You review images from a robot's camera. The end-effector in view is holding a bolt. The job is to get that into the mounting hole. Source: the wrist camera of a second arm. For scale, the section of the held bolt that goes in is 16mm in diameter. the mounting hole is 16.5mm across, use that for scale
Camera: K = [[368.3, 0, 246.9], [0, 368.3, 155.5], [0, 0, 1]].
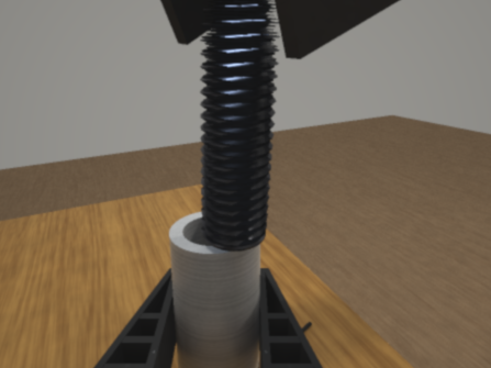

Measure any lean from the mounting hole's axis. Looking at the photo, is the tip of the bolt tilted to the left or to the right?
To the left.
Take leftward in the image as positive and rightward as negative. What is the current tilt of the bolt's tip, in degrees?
1.9°
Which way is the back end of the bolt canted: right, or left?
It's canted right.
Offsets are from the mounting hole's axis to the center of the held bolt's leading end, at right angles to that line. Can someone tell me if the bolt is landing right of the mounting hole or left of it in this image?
It's landing right of it.
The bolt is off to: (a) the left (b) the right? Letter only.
b
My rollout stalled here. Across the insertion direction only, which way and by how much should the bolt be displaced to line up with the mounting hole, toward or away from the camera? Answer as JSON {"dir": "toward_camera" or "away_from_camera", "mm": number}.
{"dir": "away_from_camera", "mm": 5}
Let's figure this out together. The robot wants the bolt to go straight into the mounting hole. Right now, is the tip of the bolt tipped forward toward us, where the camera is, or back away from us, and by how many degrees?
Back away from us, 5.8 degrees.
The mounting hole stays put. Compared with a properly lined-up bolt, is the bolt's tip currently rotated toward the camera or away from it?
The tip is rotated 5.8° away from the camera.
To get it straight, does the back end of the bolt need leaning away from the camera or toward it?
Away from the camera
